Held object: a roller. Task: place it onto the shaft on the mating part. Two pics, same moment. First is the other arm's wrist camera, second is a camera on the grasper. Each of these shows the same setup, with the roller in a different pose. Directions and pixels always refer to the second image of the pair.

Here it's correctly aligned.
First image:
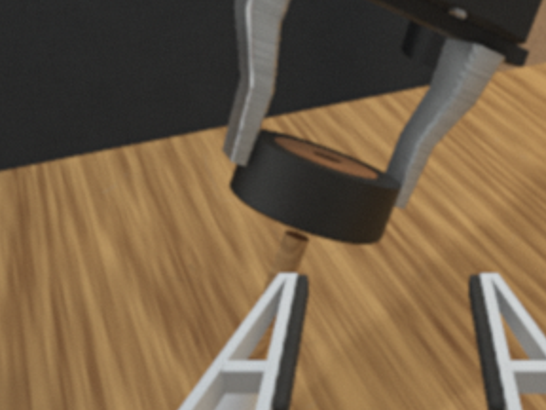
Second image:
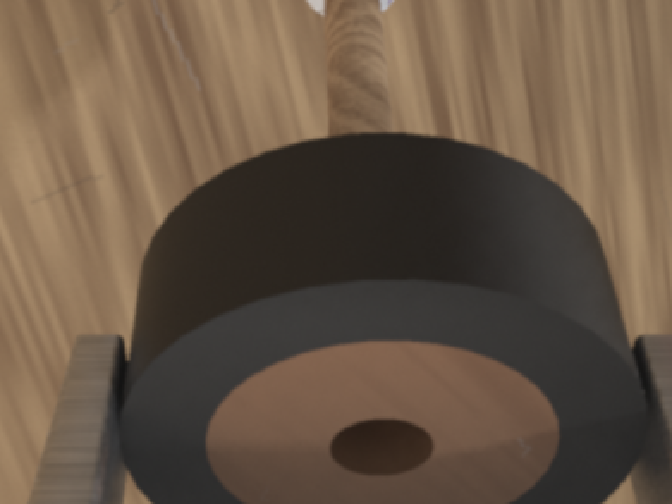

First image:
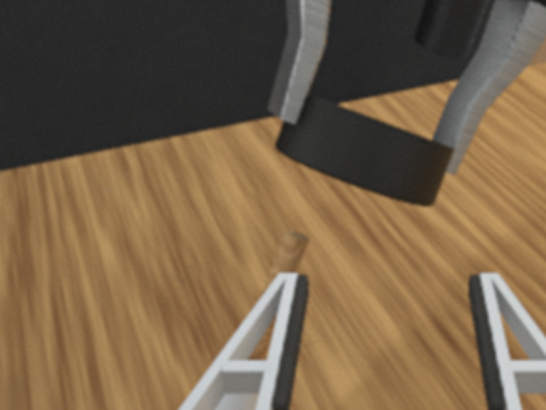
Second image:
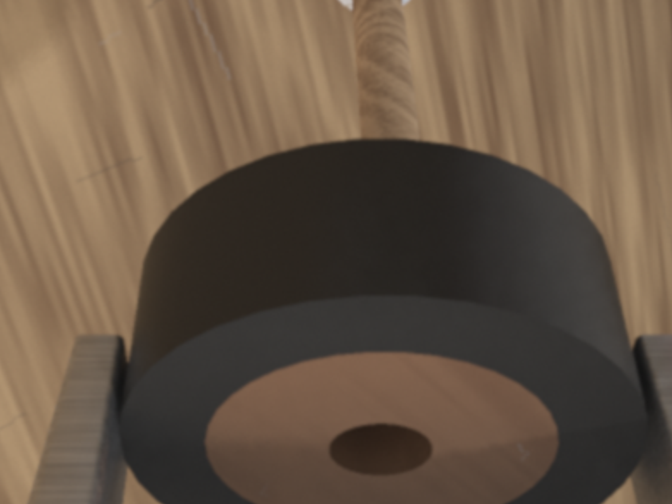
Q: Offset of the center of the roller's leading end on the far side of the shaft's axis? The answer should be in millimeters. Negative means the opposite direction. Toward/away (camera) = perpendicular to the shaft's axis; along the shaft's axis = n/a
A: -12

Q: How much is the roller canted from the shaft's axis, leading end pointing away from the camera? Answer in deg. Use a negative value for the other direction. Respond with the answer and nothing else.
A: -2.8

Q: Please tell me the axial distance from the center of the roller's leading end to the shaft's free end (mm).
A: 23 mm

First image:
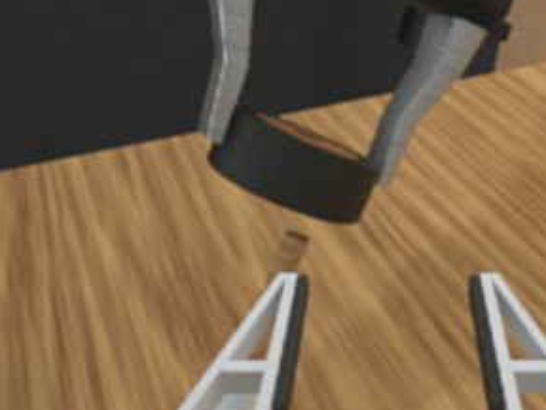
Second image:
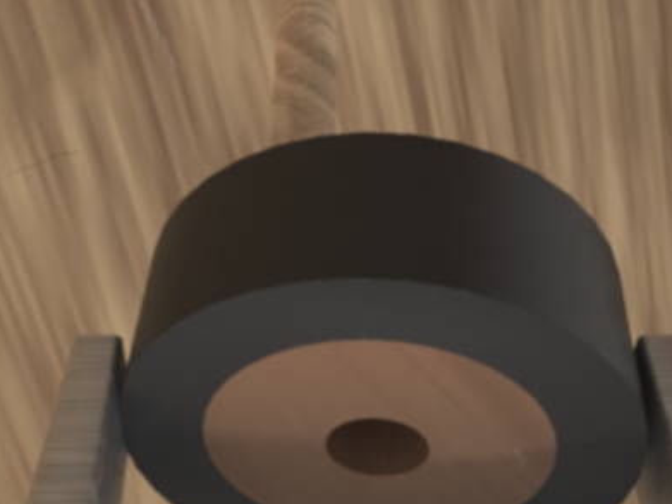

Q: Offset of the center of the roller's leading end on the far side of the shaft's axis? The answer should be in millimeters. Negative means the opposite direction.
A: +2

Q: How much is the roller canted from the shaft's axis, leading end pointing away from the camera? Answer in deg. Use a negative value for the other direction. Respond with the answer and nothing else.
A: 0.0

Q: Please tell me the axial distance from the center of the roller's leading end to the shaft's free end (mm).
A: 12 mm
